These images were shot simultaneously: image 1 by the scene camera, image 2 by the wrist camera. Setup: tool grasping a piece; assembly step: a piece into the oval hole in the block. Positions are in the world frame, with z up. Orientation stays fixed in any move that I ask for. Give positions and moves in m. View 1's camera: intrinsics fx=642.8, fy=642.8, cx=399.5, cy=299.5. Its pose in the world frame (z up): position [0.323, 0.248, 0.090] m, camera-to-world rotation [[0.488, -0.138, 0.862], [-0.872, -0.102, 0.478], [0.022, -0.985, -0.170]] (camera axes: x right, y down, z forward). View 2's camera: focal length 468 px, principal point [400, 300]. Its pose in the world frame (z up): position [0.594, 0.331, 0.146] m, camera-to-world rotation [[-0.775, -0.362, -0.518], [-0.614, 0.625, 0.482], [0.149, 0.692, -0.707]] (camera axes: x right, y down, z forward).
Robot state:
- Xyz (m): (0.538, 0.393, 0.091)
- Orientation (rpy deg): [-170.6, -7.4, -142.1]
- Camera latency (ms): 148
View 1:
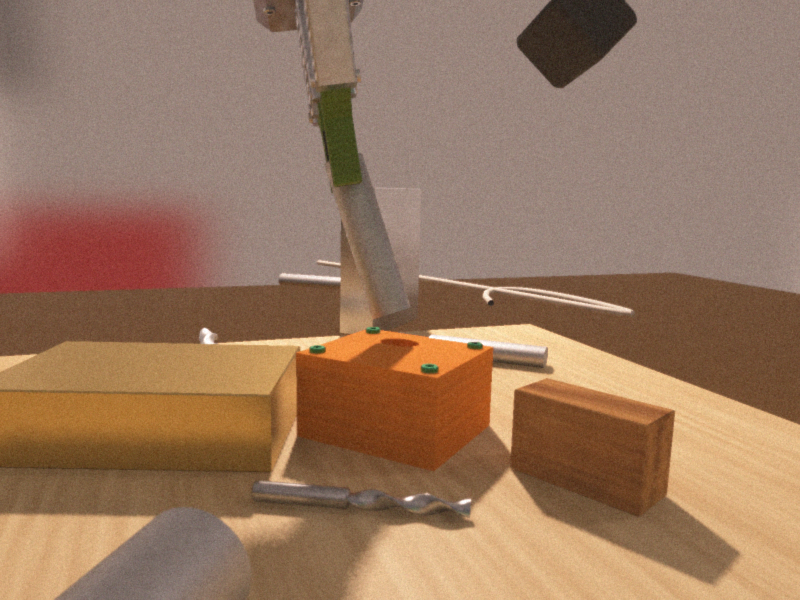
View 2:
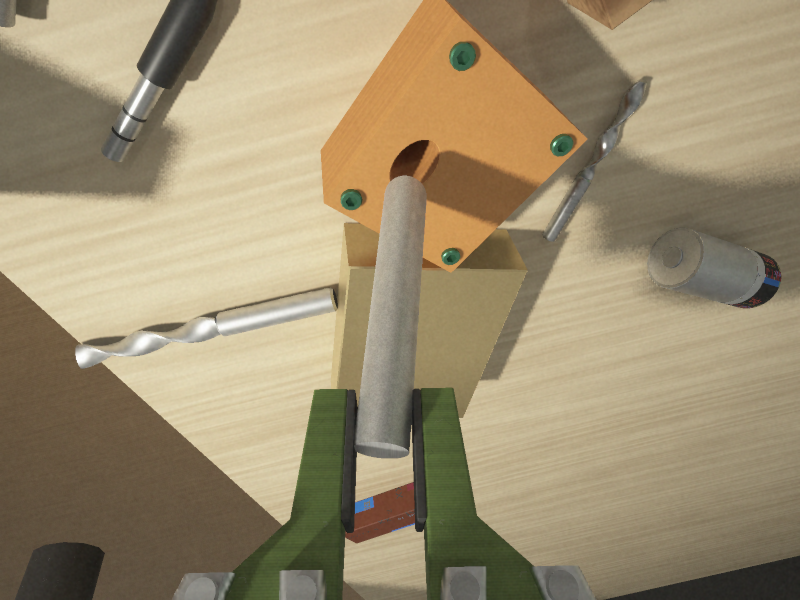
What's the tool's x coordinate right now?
0.538 m
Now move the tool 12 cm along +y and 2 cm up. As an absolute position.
(0.538, 0.513, 0.111)
